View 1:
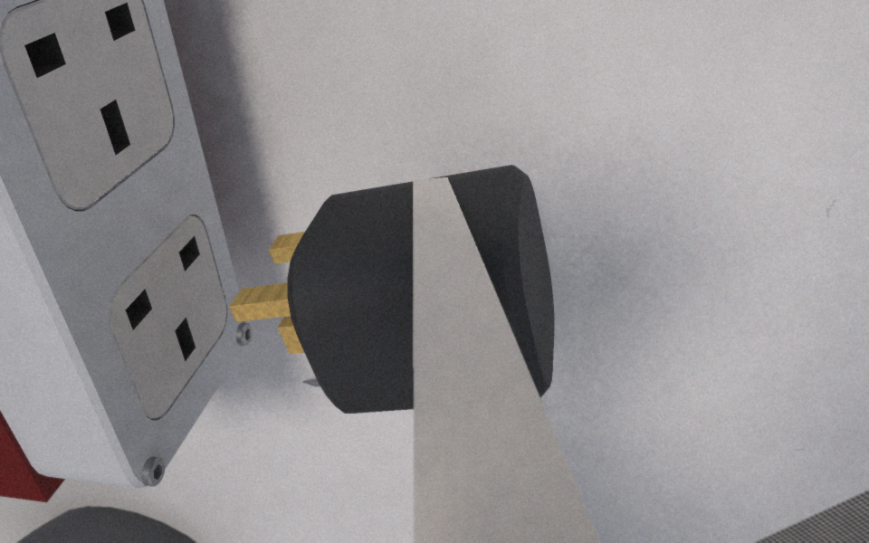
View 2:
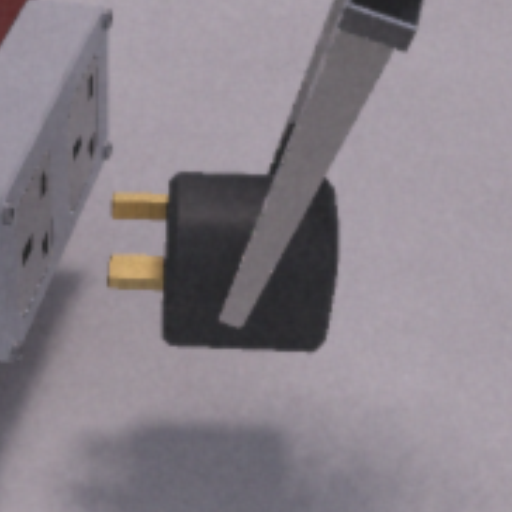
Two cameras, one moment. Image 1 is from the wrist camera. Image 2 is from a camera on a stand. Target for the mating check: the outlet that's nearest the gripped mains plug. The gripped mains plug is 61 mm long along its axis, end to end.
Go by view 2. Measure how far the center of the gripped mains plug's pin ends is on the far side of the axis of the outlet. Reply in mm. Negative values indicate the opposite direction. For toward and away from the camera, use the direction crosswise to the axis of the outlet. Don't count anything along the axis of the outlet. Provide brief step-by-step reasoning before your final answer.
View 2: tip at [109, 257], outlet at [34, 235]
View 1: tip at [273, 310], outlet at [177, 313]
Let g be the gap along the axis, d the offset away from view 2's camera, and s the offset downward in view 2
s ≈ 3.0 mm
In view 2 it looks 21.7 mm out along the axis: 0.97 g + 0.25 d = 21.7
In view 1 it looks -2.5 mm across the axis (down is positive): -1.0 d - 0.01 s = -2.5
Solving: g = 21.7 mm, d = 2.5 mm
So: 2.5
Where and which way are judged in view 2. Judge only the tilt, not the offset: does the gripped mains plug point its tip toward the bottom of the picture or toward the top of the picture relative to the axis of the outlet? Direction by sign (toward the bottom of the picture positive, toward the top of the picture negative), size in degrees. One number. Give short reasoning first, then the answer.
Tip at [109, 257]
50 mm back along its center line: [288, 263]
If it were straight, that would be at [286, 284]
The difference has a component of 20.4 px toward the top of the picture
At about 3.64 px/mm, that's 20.4 / 3.64 = 5.6 mm
Its tail end leans asin(5.6 / 50) = 6° that way, so its tip points toward the bottom of the picture
So: 6
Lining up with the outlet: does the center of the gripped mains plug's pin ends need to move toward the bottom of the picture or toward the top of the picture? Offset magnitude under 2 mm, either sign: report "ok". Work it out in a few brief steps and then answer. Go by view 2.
Tip at [109, 257], outlet at [34, 235]
Gap along the axis ≈ 21.8 mm
Pushed straight in, it lands at [35, 245]
Its miss has a component of 10.7 px toward the bottom of the picture
Scale that way ≈ 3.53 px/mm
Offset = 10.7 / 3.53 = 3.0 mm
So: Up
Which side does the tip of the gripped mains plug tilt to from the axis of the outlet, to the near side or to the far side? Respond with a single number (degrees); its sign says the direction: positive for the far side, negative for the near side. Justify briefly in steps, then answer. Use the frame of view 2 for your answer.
If it were straight, the gripped mains plug would be seen about 79° from end-on
It's seen about 89° from end-on
Its tail end leans 89 - 79 = 10° to the far side, so its tip points to the near side
So: -10
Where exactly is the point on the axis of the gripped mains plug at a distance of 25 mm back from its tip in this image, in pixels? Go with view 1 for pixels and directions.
[375, 298]
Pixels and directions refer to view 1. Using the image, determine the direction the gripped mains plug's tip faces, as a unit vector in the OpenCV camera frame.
[-0.96, 0.12, 0.27]
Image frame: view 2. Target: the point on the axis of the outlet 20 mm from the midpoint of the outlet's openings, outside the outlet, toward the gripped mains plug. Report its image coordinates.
[103, 245]
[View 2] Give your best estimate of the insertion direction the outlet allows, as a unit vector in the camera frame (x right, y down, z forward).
[-0.95, -0.18, 0.25]
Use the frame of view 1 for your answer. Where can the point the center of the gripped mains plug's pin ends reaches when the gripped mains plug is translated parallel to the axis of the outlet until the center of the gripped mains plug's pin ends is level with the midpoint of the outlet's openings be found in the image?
[185, 303]
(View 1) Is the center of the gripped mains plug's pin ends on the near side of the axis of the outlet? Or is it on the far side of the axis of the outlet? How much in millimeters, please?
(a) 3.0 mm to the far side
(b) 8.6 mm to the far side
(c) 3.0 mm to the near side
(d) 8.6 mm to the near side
a
